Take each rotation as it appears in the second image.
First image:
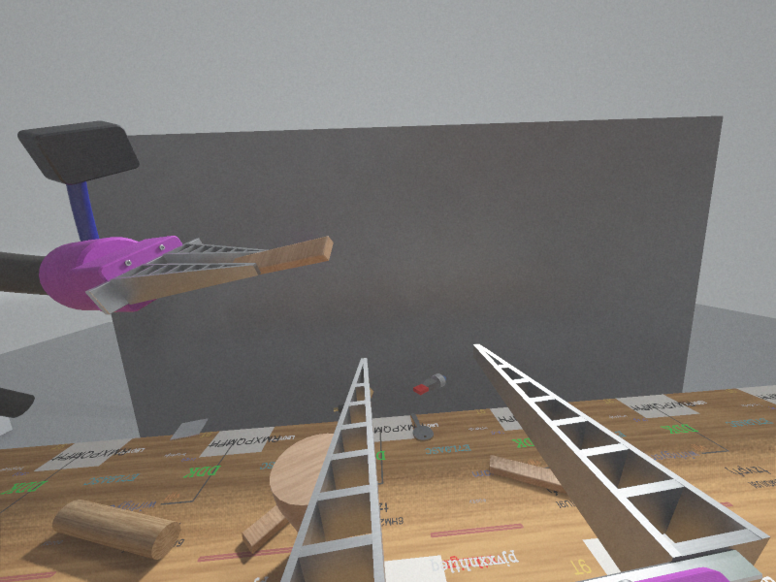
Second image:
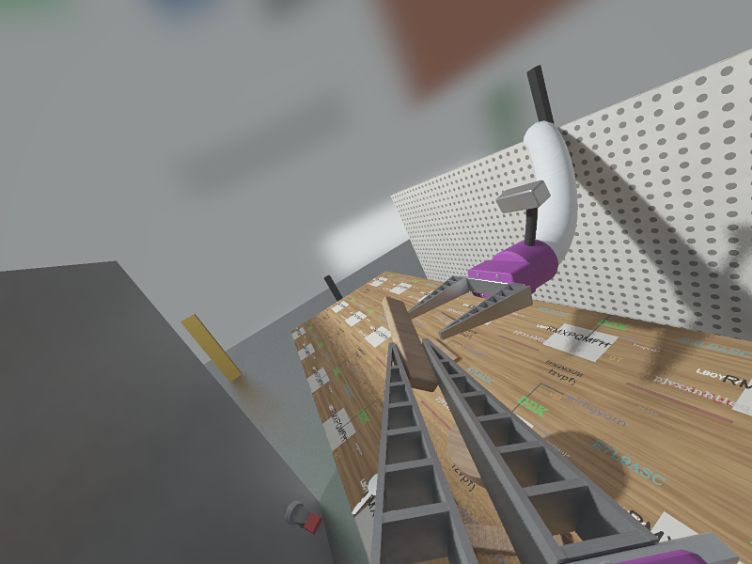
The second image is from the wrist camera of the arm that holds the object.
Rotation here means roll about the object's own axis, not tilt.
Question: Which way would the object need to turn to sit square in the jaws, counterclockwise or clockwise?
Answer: counterclockwise
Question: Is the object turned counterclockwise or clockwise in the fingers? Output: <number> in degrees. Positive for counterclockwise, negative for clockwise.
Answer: -25
